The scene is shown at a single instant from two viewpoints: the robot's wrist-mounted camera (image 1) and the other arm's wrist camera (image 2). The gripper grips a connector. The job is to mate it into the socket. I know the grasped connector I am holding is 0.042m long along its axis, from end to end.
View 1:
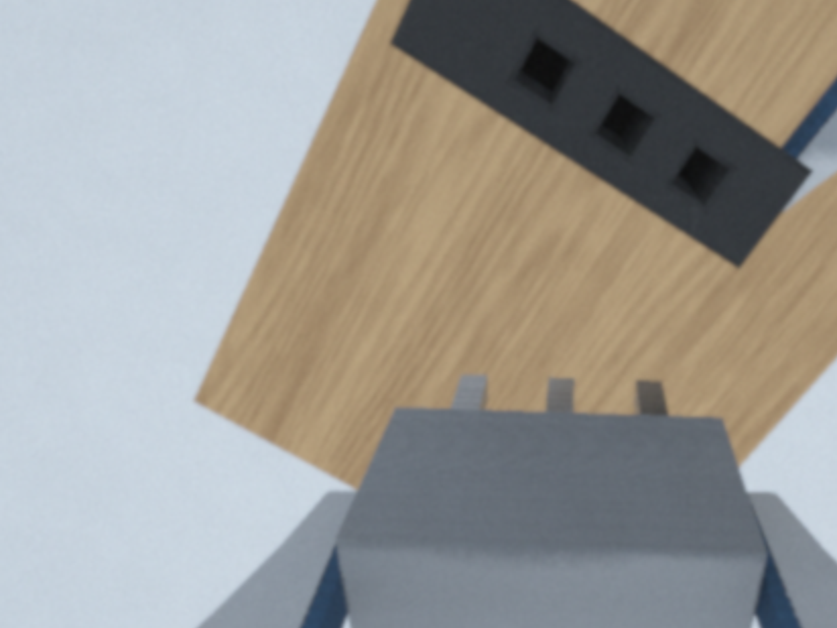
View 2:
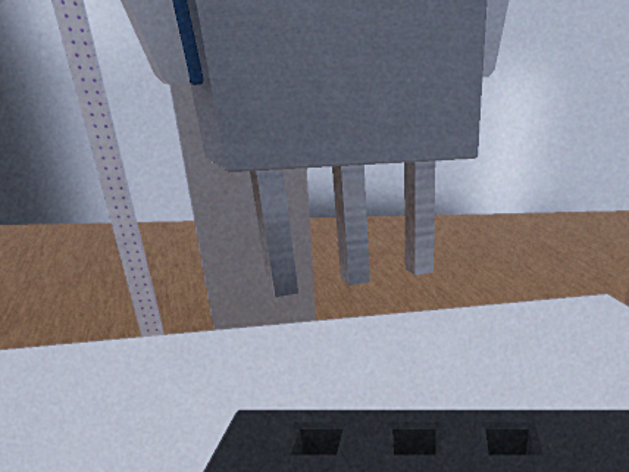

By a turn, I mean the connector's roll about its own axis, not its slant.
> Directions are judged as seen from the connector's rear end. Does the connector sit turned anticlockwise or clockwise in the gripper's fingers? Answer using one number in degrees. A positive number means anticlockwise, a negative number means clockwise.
-1
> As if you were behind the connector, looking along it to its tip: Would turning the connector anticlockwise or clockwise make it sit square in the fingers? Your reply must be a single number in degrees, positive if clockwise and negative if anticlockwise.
-1
